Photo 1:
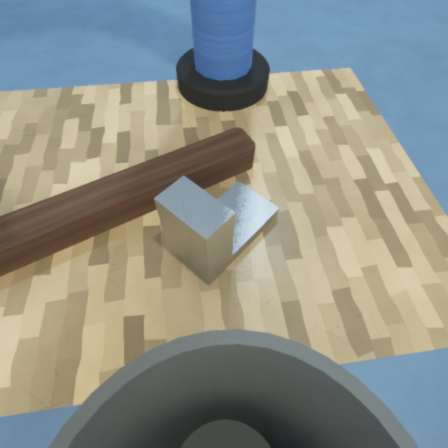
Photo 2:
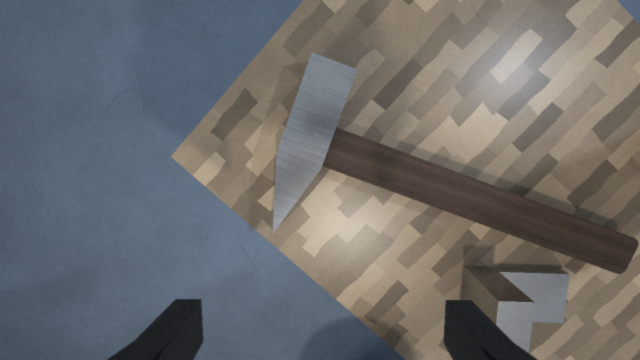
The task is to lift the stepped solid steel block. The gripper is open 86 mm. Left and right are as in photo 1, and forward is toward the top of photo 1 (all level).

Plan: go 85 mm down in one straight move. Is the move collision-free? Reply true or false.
true
